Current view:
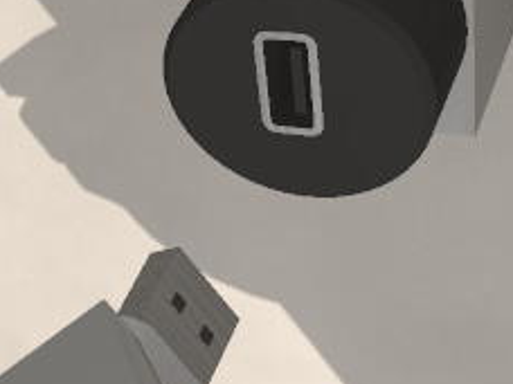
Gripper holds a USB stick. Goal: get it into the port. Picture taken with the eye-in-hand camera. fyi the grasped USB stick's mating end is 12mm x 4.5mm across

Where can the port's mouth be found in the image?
(288, 84)

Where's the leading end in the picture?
(195, 285)

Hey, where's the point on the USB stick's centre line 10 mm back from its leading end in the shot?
(162, 350)

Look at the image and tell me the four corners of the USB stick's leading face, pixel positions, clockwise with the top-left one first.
(149, 251), (180, 245), (241, 318), (210, 323)

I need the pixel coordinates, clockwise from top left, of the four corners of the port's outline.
(262, 38), (307, 41), (314, 129), (271, 124)

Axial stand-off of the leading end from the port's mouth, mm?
27 mm

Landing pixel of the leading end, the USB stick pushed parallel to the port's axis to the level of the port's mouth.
(269, 147)

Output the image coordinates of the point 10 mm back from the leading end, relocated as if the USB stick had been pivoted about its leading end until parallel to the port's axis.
(163, 344)

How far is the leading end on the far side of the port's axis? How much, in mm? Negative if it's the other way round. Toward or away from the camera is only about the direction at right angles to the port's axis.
+10

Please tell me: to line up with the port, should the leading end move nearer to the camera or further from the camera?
Nearer

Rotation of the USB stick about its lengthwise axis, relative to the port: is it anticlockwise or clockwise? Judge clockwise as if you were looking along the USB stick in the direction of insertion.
Anticlockwise

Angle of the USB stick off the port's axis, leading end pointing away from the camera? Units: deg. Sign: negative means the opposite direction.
-6

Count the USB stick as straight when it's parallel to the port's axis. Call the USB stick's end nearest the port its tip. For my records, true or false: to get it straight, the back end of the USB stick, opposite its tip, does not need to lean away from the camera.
True
